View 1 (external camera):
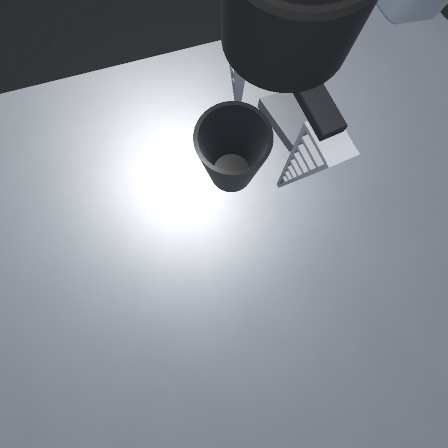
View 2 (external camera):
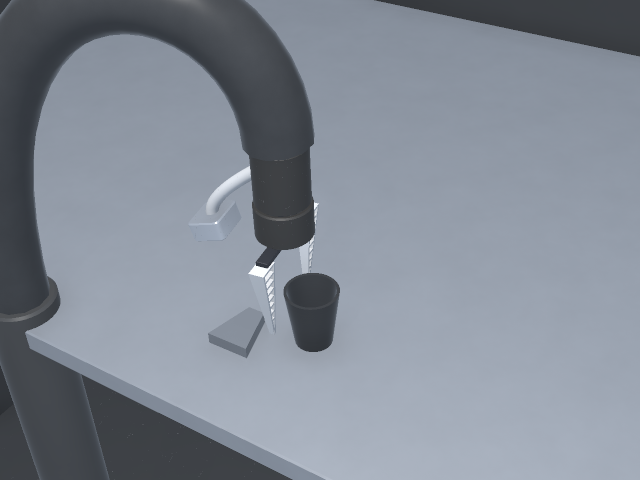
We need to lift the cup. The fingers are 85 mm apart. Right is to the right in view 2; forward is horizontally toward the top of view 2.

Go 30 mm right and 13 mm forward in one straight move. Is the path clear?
No.
